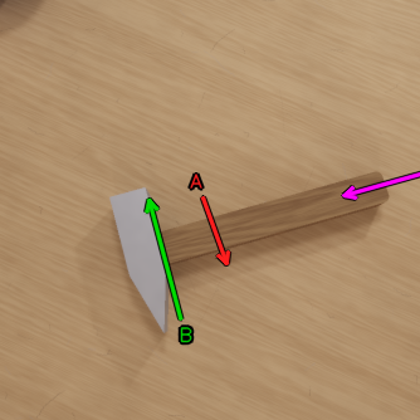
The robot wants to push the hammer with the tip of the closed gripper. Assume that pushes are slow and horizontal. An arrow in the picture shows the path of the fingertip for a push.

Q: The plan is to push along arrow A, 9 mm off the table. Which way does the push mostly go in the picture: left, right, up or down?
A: down

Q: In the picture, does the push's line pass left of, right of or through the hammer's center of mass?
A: Right of it

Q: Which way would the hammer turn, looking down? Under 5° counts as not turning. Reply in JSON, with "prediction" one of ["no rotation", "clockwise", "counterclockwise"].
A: {"prediction": "clockwise"}
